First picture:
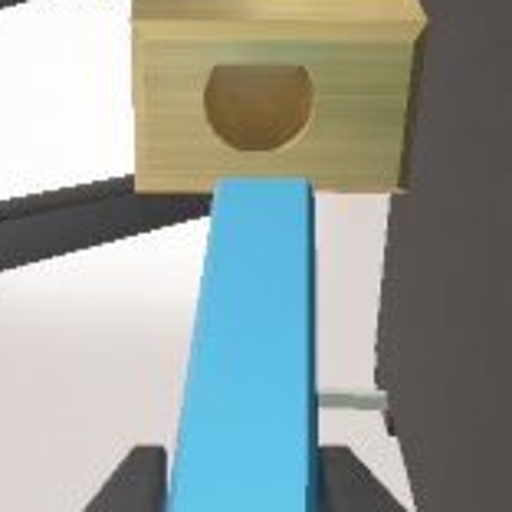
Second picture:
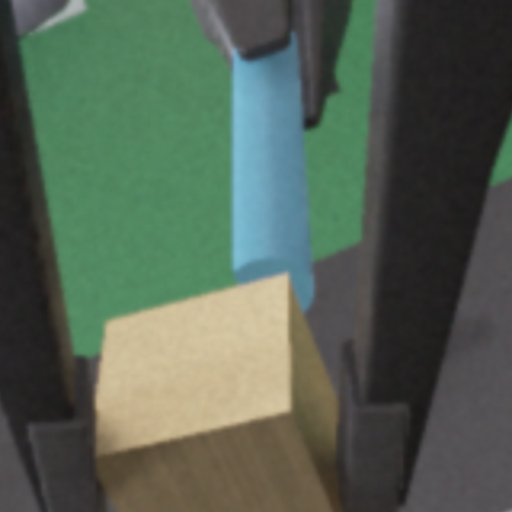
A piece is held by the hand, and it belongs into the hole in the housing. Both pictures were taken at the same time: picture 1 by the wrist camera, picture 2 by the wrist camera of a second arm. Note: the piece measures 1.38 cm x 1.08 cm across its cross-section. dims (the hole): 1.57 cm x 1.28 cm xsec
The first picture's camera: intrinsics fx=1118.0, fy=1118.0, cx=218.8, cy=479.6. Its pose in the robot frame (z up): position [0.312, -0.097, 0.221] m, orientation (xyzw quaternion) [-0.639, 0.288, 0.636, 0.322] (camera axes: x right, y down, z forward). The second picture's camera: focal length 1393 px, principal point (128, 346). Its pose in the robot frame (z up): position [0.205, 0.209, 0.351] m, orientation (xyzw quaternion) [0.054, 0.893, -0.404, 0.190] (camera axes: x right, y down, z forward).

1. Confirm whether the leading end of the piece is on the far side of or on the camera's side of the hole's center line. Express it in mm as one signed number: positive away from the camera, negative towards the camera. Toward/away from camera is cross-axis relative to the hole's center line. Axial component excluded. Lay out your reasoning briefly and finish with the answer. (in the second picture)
The second picture: leading end at (268, 292), hole at (225, 392)
The first picture: leading end at (263, 205), hole at (259, 100)
Let g be the gap along the axis, d the offset away from the second picture's camera, and s the offset to the right in the second picture
s ≈ 6.1 mm
In the second picture it looks 15.5 mm out along the axis: 0.66 g - 0.75 d + 0.02 s = 15.5
In the first picture it looks -0.9 mm across the axis (right is positive): 0.98 d + 0.2 s = -0.9
Solving: g = 20.8 mm, d = -2.2 mm
Answer: -2.2

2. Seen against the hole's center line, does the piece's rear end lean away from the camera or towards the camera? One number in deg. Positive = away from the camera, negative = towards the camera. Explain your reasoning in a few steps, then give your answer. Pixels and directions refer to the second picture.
Leading end at (268, 292)
50 mm back along its center line: (263, 110)
If it were straight, that would be at (268, 127)
The difference has a component of 16.7 px towards the camera
At about 4.86 px/mm, that's 16.7 / 4.86 = 3.4 mm
Its rear end leans asin(3.4 / 50) = 4° that way, so its leading end points away from the camera
Answer: -4

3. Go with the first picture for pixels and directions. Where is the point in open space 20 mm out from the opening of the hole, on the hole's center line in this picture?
(265, 156)

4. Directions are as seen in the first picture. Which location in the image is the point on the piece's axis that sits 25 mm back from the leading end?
(257, 299)

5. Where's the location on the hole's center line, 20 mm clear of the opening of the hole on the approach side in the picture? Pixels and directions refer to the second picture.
(228, 307)

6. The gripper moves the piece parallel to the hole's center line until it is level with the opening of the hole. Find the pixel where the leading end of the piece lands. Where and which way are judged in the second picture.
(268, 381)

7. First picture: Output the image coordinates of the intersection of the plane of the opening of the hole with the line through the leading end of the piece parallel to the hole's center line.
(258, 143)
